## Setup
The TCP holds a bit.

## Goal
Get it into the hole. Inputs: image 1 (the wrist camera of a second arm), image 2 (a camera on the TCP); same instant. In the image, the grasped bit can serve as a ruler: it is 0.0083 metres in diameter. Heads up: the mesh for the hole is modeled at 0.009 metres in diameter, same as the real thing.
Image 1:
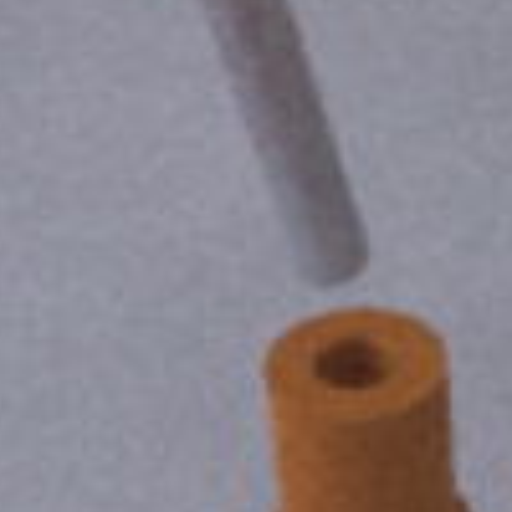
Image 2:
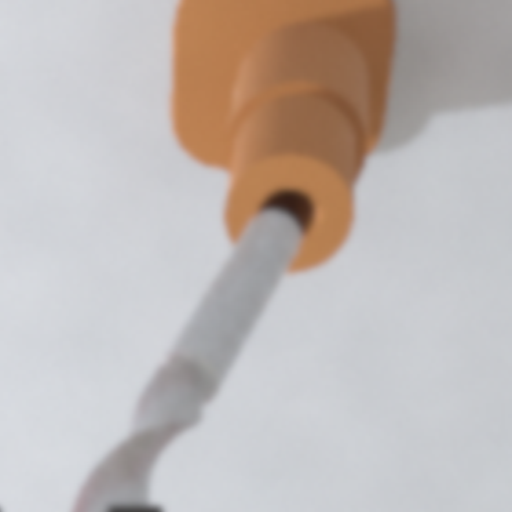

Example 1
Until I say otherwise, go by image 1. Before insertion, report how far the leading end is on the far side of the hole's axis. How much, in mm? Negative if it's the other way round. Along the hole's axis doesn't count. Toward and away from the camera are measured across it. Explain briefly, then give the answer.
Image 1: leading end at (336, 268), hole at (356, 362)
Image 2: leading end at (275, 234), hole at (288, 216)
Let g be the gap along the axis, d the offset away from image 1's camera, and s the offset to the right in image 1
s ≈ -1.2 mm
In image 1 it looks 10.3 mm out along the axis: 0.8 g + 0.61 d = 10.3
In image 2 it looks 2.8 mm out along the axis: 0.43 g - 0.89 d - 0.17 s = 2.8
Solving: g = 11.0 mm, d = 2.4 mm
Answer: 2.4

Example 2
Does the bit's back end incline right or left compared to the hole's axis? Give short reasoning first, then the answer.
Leading end at (336, 268)
30 mm back along its center line: (254, 27)
If it were straight, that would be at (313, 23)
The difference has a component of 59.9 px left
At about 10.07 px/mm, that's 59.9 / 10.07 = 5.9 mm
Its back end leans asin(5.9 / 30) = 11° that way, so its leading end points right
Answer: left

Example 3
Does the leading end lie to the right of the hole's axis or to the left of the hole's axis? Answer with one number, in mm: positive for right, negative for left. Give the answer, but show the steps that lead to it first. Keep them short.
Leading end at (336, 268), hole at (356, 362)
Gap along the axis ≈ 11.1 mm
Pushed straight in, it lands at (344, 349)
Its miss has a component of 11.1 px left
Scale that way ≈ 9.04 px/mm
Offset = 11.1 / 9.04 = 1.2 mm
Answer: -1.2

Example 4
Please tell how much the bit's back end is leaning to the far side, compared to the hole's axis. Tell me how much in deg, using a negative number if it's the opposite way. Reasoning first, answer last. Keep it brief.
If it were straight, the bit would be seen about 55° from end-on
It's seen about 58° from end-on
Its back end leans 58 - 55 = 3° to the far side, so its leading end points to the near side
Answer: 3
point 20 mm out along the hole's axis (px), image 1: (342, 211)
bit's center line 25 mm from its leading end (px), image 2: (228, 312)
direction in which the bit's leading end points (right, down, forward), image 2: [0.37, -0.58, 0.72]
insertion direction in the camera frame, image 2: [0.18, -0.62, 0.77]
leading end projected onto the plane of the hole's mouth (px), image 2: (278, 202)

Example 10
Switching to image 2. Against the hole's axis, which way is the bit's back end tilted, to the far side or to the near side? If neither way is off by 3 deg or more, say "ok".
ok

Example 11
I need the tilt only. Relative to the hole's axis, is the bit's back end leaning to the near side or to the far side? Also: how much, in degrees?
0 deg
